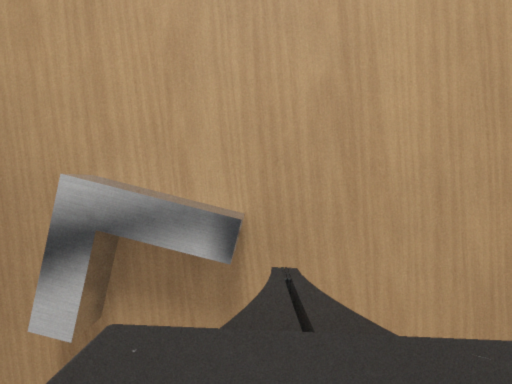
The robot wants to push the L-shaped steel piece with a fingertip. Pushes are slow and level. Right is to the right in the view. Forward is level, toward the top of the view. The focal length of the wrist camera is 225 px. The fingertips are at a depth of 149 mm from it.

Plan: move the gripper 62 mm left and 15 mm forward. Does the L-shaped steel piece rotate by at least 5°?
No.
